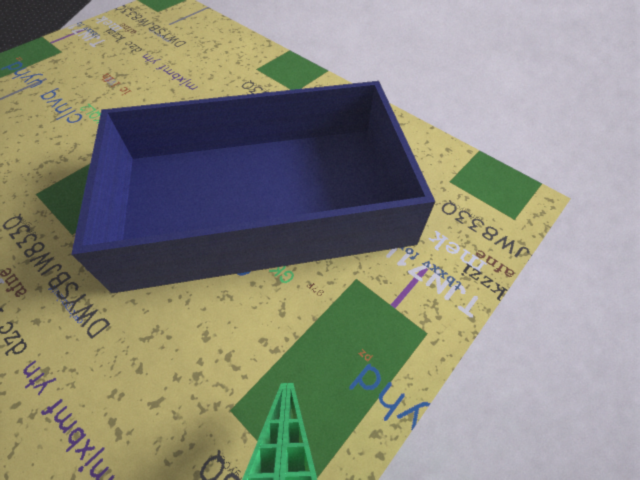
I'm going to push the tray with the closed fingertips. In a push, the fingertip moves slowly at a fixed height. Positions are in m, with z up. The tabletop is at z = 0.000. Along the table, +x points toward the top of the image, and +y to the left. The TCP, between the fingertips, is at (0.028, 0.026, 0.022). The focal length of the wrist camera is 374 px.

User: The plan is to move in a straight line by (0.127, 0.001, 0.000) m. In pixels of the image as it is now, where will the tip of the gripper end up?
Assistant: (295, 168)

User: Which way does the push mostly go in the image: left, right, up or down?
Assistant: up

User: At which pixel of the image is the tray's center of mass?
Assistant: (259, 184)

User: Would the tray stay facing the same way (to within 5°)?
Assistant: No.

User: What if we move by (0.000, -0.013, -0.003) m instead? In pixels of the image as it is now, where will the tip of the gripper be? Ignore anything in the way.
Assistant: (318, 394)

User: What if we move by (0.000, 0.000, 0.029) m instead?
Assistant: (282, 375)
